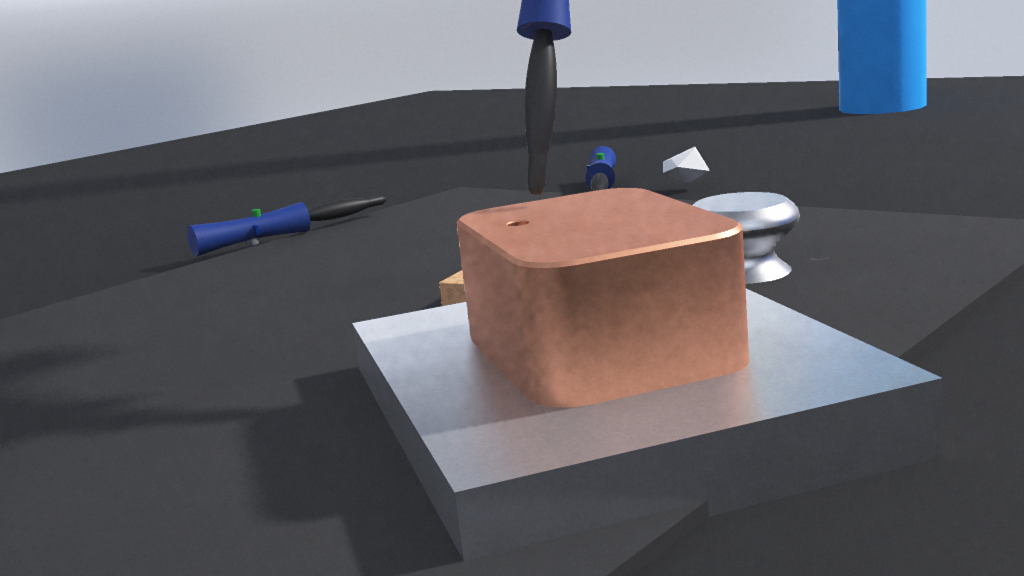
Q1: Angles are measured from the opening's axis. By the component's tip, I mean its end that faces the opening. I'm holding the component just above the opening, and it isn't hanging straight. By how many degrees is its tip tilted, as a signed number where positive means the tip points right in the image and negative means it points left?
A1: -8.7°
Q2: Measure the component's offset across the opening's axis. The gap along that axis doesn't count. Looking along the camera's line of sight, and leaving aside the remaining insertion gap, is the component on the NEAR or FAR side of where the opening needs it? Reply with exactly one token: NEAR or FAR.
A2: FAR
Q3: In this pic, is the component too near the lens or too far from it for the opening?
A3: Too far
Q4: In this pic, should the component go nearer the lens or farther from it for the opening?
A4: Nearer
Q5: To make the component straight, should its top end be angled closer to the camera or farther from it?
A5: It should be angled closer to the camera.
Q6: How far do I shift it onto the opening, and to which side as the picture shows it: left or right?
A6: 4.3 mm to the left
